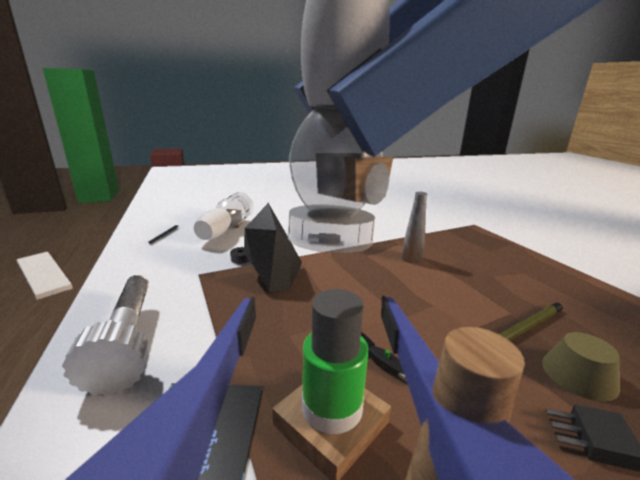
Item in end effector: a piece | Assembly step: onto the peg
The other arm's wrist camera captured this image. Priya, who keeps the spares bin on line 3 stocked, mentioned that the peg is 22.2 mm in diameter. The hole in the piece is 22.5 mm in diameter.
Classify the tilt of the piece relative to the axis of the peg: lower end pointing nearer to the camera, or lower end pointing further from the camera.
Nearer

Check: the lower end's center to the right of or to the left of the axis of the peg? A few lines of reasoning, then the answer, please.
Lower end at (330, 239), peg at (337, 302)
Gap along the axis ≈ 30.7 mm
Pushed straight on, it lands at (327, 304)
Its miss has a component of 10.3 px to the left
Scale that way ≈ 2.32 px/mm
Offset = 10.3 / 2.32 = 4.4 mm
Answer: Left

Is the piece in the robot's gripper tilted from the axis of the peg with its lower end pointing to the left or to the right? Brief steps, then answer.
Lower end at (330, 239)
50 mm back along its center line: (340, 104)
If it were straight, that would be at (335, 103)
The difference has a component of 4.4 px to the right
At about 2.91 px/mm, that's 4.4 / 2.91 = 1.5 mm
Its tail end leans asin(1.5 / 50) = 2° that way, so its lower end points to the left
Answer: Left

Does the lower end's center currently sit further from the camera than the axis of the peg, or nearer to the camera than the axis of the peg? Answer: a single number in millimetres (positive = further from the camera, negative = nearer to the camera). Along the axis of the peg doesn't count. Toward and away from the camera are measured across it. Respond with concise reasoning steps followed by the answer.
Lower end at (330, 239), peg at (337, 302)
Gap along the axis ≈ 30.7 mm
Pushed straight on, it lands at (327, 304)
Its miss has a component of 2.7 px nearer to the camera
Scale that way ≈ 1.33 px/mm
Offset = 2.7 / 1.33 = 2.0 mm
Answer: -2.0
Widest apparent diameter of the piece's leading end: 84 px
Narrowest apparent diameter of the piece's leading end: 25 px
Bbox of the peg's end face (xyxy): [312, 289, 363, 318]
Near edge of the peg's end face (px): (337, 318)
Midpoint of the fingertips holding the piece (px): (329, 118)
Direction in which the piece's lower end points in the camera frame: [-0.06, 0.95, 0.29]
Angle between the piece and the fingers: 50°
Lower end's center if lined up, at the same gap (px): (341, 237)
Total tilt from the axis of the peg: 7°
